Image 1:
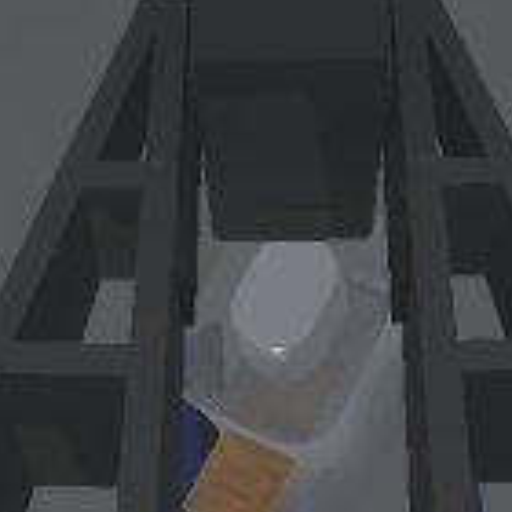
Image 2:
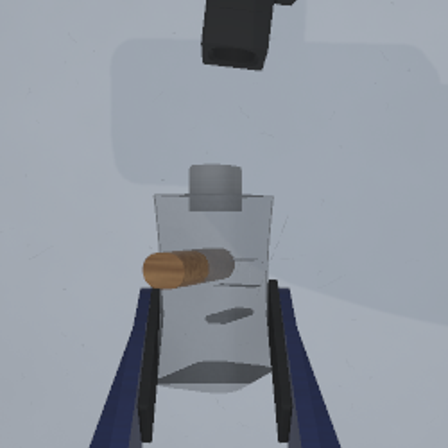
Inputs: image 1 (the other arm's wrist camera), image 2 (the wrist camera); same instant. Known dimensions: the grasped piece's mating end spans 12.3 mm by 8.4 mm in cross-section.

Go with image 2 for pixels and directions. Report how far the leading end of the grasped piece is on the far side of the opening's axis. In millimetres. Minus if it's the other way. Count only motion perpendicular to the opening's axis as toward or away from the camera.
-3.9
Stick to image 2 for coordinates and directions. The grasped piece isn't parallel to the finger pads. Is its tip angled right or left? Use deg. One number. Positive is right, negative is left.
0.0
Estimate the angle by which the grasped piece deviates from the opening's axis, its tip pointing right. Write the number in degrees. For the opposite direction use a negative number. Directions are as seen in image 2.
-6.9
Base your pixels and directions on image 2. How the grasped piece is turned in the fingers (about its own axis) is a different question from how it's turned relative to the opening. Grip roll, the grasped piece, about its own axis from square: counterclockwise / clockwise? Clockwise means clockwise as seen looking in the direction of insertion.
Counterclockwise
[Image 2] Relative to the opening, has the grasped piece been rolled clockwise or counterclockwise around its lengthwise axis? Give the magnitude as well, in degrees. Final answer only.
Counterclockwise, 26.6°
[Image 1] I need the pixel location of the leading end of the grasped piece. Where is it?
(284, 290)
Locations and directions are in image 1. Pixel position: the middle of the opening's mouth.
(291, 146)
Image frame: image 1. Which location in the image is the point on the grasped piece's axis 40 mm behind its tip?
(329, 409)
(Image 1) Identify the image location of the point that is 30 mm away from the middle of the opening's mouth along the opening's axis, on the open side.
(293, 281)
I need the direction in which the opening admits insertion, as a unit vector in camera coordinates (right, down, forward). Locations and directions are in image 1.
[-0.02, -0.58, -0.82]
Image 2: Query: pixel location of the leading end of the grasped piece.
(215, 166)
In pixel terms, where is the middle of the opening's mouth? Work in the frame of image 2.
(233, 57)
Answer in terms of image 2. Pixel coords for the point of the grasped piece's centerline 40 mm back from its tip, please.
(215, 370)
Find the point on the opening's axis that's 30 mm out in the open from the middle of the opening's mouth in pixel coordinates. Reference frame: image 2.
(215, 207)
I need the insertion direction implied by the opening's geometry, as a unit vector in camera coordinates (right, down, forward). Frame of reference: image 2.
[0.12, -0.99, -0.04]
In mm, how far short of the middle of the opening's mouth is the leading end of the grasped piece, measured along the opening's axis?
22.2 mm
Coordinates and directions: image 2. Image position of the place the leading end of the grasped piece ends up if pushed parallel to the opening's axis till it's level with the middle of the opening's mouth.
(229, 51)
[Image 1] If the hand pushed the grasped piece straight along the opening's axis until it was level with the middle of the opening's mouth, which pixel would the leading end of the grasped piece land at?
(281, 190)
